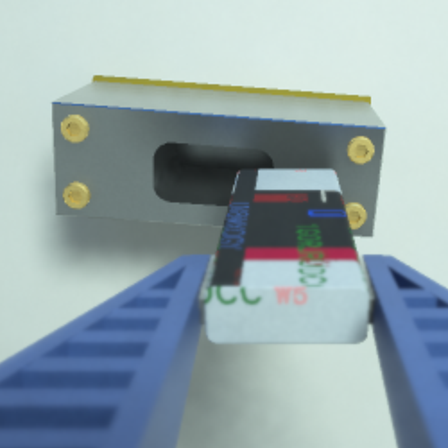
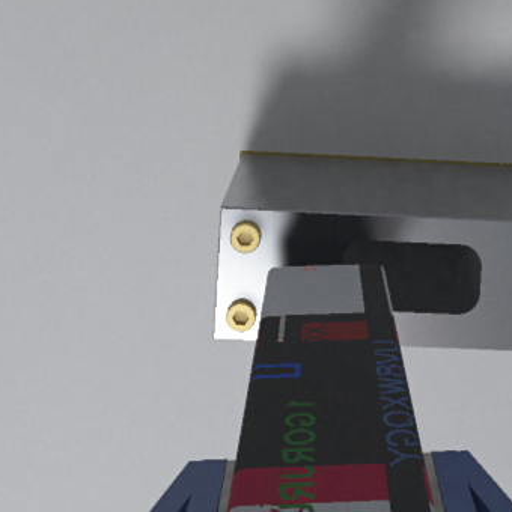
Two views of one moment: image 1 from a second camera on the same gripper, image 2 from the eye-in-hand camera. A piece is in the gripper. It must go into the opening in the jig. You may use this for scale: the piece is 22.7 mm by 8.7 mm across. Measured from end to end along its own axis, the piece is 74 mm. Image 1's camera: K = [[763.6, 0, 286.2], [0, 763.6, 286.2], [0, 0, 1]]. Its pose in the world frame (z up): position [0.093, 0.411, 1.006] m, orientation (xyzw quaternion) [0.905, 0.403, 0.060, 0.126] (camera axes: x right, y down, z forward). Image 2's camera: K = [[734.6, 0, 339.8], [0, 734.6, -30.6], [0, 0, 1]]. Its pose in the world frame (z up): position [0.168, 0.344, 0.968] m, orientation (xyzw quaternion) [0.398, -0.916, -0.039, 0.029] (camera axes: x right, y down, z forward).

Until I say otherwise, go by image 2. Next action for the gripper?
Twist the piece 4 degrees clockwise, as seen from its rear end. Move the piece 17.0 mm to the right and 3.6 mm away from the viewer. Then guide it straight in.
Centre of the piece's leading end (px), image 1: (286, 187)
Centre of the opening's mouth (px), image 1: (213, 175)
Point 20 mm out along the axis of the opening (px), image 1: (204, 197)
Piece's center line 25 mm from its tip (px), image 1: (286, 218)
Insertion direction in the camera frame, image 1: [0.00, -0.36, 0.93]
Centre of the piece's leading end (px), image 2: (326, 287)
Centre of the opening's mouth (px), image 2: (411, 277)
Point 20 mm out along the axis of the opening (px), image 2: (425, 325)
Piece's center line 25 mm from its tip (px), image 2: (327, 355)
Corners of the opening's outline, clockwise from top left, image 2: (343, 238), (482, 245), (478, 315), (340, 309)
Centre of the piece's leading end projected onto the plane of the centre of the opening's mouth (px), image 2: (325, 273)
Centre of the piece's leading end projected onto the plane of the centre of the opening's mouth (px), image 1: (286, 181)
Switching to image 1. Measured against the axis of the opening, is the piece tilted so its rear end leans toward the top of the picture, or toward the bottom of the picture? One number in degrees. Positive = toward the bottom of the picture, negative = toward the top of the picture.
0
